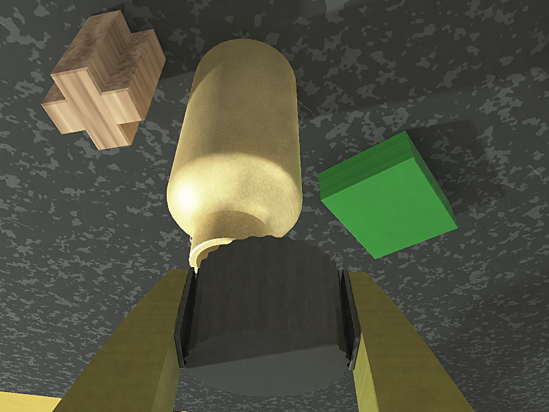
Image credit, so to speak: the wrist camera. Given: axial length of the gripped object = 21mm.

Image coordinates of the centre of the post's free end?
(229, 264)
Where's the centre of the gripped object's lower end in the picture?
(268, 280)
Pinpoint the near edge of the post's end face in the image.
(229, 240)
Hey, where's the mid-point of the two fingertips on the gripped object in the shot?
(268, 283)
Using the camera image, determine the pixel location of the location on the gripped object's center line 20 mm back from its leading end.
(267, 360)
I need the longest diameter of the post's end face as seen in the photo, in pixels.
77 px
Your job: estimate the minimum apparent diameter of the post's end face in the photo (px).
45 px
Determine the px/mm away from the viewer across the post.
1.6
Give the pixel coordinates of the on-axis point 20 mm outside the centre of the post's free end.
(224, 313)
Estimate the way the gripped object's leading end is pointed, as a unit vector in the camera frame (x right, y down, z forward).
[0.00, -0.73, 0.68]
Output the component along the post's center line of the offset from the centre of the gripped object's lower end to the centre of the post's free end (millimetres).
33.8 mm
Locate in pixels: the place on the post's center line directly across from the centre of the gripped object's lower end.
(221, 353)
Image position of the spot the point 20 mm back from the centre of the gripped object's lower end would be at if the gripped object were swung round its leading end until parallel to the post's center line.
(267, 360)
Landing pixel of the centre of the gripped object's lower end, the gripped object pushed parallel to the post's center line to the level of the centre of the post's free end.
(269, 182)
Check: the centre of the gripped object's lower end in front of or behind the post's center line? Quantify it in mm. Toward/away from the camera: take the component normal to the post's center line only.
In front, 42.6 mm
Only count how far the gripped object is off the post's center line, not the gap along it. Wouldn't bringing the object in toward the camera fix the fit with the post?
No
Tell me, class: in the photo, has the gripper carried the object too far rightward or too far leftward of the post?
It has carried it too far rightward.
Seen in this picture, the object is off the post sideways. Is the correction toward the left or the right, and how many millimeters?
Toward the left, 11.6 mm
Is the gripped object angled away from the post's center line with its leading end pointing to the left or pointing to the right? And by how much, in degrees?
0 degrees
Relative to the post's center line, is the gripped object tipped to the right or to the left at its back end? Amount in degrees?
0 degrees
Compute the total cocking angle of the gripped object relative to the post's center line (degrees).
0 degrees
